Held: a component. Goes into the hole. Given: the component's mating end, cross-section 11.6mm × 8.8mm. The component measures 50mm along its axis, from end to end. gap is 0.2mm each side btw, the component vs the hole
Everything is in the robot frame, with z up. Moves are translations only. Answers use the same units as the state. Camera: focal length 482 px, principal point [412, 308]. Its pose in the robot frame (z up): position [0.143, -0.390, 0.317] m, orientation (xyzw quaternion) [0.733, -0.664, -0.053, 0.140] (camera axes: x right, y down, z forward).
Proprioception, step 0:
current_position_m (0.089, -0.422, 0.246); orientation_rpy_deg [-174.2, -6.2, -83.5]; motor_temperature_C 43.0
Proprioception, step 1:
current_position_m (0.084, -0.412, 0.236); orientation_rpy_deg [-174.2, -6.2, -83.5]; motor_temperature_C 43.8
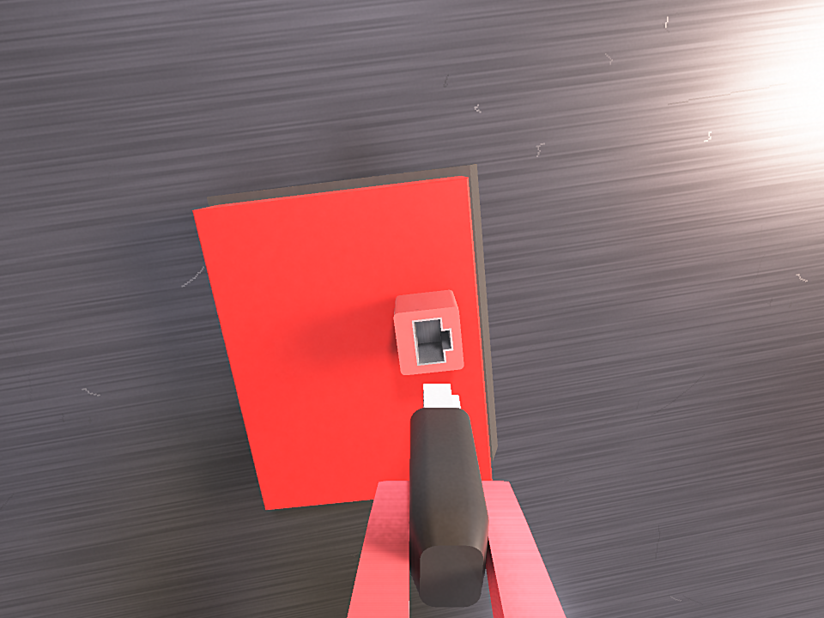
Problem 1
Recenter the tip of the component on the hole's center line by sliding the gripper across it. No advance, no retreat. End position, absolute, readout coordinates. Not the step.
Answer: (0.097, -0.409, 0.236)
